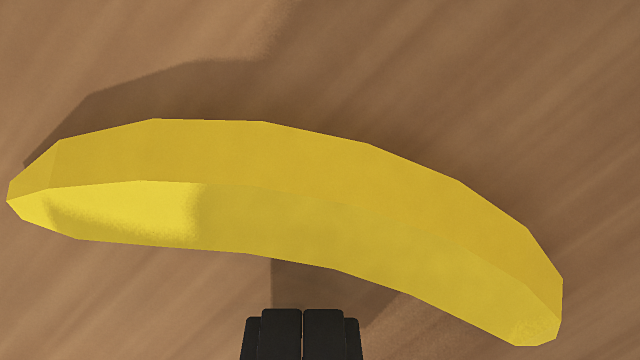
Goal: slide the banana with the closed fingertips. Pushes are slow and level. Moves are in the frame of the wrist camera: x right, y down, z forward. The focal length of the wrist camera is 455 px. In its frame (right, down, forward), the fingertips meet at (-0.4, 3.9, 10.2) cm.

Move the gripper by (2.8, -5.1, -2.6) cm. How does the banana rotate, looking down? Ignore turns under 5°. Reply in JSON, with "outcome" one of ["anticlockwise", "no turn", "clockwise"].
{"outcome": "anticlockwise"}
